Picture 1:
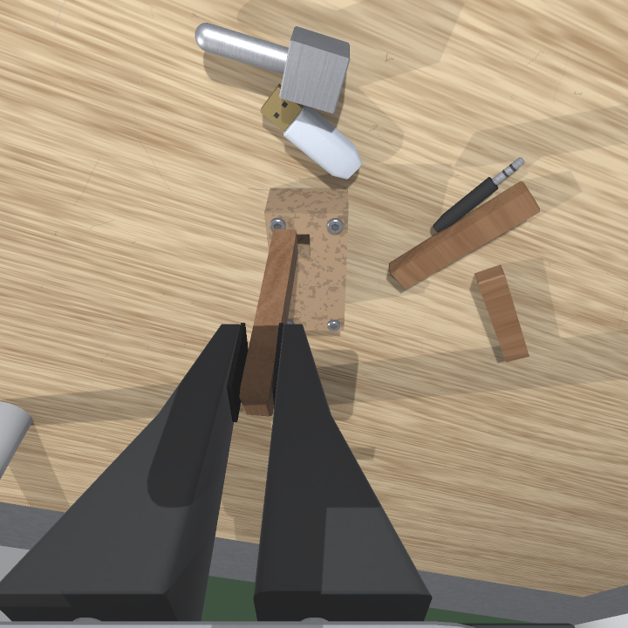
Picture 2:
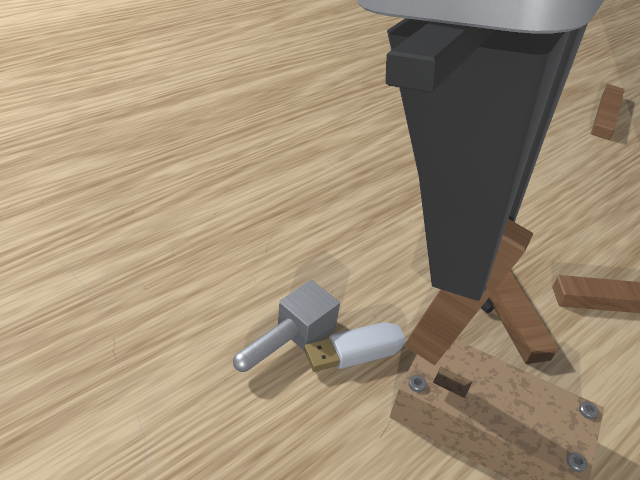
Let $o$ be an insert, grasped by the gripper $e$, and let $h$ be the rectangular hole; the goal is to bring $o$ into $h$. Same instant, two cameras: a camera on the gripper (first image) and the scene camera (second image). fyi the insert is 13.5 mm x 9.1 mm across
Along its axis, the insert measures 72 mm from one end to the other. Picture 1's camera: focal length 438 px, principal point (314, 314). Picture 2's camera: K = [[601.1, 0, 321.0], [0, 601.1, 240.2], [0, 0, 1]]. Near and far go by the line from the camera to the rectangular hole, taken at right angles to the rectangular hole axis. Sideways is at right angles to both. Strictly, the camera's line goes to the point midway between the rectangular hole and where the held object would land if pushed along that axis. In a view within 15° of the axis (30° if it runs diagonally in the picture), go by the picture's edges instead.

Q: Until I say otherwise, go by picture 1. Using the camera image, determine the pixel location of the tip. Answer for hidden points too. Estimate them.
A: (286, 239)
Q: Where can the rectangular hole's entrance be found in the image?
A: (299, 246)
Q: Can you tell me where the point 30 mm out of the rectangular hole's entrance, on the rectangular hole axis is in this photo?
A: (294, 291)
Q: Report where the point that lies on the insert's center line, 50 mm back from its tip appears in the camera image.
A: (266, 347)
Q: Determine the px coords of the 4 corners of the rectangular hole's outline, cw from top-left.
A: (288, 233), (309, 234), (310, 258), (290, 258)
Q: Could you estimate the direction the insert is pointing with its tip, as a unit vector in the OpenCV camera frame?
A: [0.10, -0.82, 0.56]
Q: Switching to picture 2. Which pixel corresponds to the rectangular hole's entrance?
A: (452, 382)
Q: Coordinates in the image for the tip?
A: (423, 348)
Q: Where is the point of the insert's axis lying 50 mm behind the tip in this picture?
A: (478, 272)
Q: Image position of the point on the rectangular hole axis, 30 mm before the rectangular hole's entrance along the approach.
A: (473, 335)
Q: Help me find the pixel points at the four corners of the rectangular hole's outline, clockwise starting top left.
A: (440, 366), (472, 381), (465, 398), (432, 382)
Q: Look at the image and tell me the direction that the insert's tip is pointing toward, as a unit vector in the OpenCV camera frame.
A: [-0.22, 0.62, 0.75]
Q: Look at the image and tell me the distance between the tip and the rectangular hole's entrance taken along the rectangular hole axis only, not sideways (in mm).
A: 15 mm
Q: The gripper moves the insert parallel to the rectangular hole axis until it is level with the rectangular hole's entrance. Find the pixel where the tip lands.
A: (415, 371)
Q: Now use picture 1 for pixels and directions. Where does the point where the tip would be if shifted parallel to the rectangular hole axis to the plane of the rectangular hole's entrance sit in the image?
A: (289, 218)
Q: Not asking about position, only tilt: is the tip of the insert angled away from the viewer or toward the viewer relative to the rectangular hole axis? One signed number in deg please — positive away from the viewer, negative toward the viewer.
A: -11
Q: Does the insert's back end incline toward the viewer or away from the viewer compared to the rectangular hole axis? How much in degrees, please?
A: Away, 11°
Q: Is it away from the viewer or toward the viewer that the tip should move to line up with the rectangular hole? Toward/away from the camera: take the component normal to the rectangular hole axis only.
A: Away
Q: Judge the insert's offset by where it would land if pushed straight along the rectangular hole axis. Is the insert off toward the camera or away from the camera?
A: toward the camera
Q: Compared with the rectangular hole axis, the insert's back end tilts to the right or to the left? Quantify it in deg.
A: Left, 1°
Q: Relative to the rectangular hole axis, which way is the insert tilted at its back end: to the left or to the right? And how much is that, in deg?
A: Left, 1°
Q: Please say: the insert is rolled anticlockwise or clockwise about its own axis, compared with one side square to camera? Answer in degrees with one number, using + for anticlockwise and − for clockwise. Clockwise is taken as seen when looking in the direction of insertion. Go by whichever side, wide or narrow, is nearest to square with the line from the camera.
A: 11
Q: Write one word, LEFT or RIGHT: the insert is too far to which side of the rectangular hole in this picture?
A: LEFT
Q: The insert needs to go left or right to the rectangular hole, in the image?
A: Right
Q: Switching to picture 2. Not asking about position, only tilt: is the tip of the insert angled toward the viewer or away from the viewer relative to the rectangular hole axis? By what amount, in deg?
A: Away, 4°
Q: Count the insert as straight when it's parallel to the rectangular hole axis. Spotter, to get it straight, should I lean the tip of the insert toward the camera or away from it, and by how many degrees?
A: Toward the camera, 4°
